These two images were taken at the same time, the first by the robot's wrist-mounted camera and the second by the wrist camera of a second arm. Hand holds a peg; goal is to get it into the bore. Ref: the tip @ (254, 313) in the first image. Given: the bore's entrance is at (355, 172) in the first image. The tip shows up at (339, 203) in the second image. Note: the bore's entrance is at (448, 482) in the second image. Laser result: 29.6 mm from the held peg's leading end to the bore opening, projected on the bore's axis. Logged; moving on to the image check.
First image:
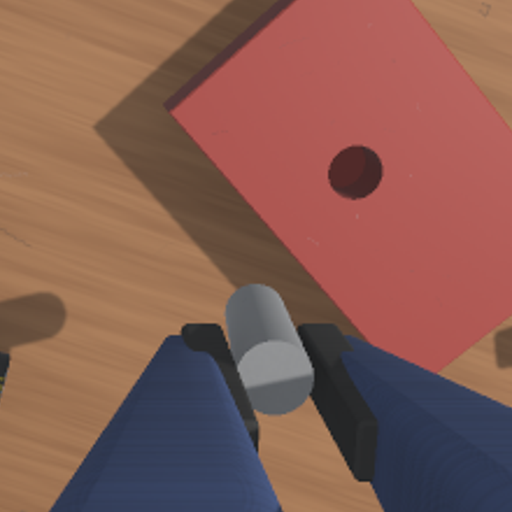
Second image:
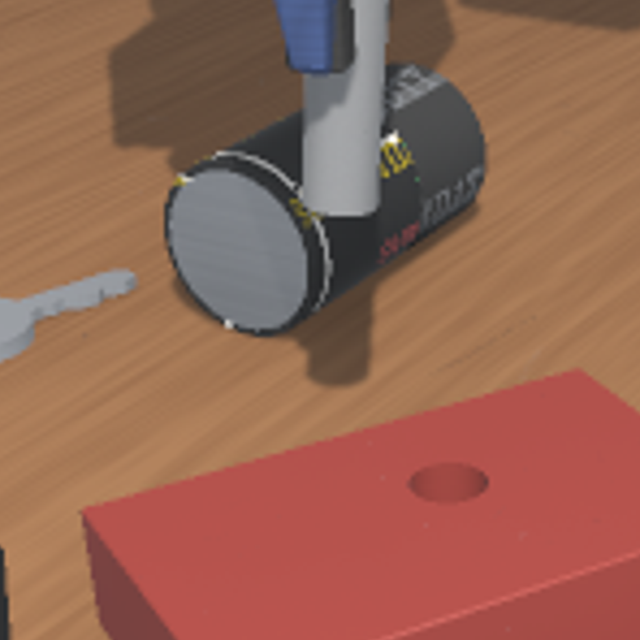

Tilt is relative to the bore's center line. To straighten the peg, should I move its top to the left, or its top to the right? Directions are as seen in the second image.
Top to the left
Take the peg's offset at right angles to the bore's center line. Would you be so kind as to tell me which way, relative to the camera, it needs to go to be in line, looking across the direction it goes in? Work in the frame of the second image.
Toward the camera
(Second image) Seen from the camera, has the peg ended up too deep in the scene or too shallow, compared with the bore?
Too deep
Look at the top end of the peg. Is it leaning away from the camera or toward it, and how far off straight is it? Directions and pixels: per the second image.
Away from the camera, 3.5 degrees
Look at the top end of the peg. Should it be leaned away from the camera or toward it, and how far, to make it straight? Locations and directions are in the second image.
Toward the camera, 3.5 degrees
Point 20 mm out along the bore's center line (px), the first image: (382, 190)
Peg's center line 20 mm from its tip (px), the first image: (262, 339)
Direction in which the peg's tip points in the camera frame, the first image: [0.09, -0.21, 0.97]
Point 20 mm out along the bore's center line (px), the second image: (444, 351)
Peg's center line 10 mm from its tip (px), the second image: (342, 133)
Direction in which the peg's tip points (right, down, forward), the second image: [-0.09, 0.87, 0.48]
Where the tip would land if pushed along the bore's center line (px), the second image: (352, 390)
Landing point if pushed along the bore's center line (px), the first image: (233, 271)
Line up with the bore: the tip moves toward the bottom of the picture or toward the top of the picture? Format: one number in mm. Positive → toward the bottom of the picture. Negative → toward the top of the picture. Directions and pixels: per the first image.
-20.4
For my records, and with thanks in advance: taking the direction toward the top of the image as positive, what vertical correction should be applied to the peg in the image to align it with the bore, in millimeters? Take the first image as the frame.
+20.4 mm
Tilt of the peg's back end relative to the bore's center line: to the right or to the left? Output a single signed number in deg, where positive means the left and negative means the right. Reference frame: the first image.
+5.0
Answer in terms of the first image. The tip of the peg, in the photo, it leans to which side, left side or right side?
right
